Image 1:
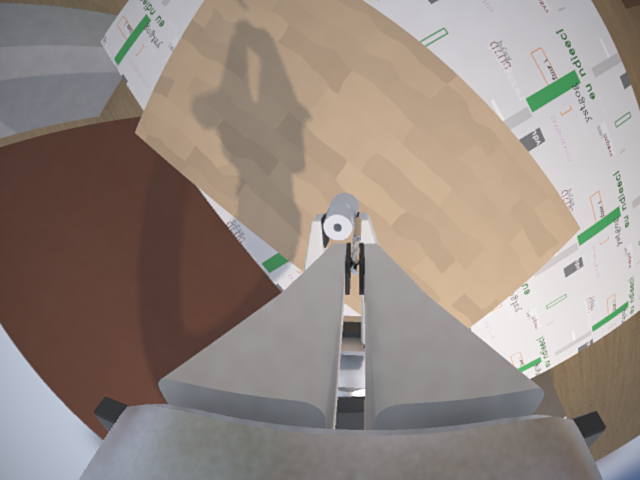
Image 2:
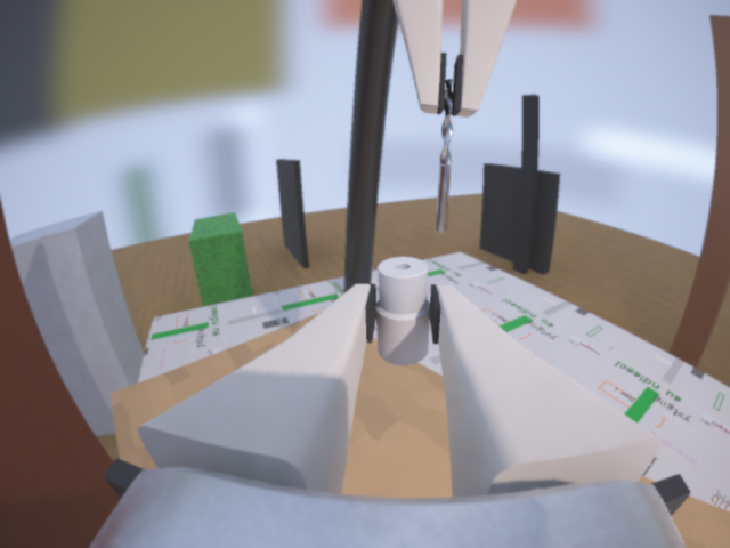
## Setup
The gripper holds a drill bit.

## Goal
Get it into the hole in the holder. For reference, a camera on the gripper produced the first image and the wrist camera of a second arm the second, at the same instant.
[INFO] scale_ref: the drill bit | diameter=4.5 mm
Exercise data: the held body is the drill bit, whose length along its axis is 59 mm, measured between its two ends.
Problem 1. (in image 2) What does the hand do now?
Swing the drill bit's rear end 3° to the left, pivoting on its leading end. Move the drill bit 14.5 mm to the left and 10.3 mm toward the viewer. Then push it straight in.
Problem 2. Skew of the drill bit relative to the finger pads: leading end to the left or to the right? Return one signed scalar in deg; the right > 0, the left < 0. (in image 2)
2
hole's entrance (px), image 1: (337, 227)
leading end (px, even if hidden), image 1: (358, 220)
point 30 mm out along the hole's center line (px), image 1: (329, 250)
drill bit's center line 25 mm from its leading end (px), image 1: (356, 238)
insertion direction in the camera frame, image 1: [0.18, -0.46, 0.87]
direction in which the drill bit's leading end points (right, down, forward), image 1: [0.12, -0.43, 0.89]
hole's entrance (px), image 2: (402, 266)
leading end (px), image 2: (440, 231)
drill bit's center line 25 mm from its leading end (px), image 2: (445, 167)
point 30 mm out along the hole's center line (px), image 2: (401, 187)
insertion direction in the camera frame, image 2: [0.05, 0.90, 0.42]
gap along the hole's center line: 10.6 mm
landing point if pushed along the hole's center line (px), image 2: (439, 256)
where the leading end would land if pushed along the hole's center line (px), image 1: (359, 213)
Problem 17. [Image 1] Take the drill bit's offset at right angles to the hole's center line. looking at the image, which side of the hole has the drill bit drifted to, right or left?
right
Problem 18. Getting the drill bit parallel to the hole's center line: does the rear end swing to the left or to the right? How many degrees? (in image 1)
3° left
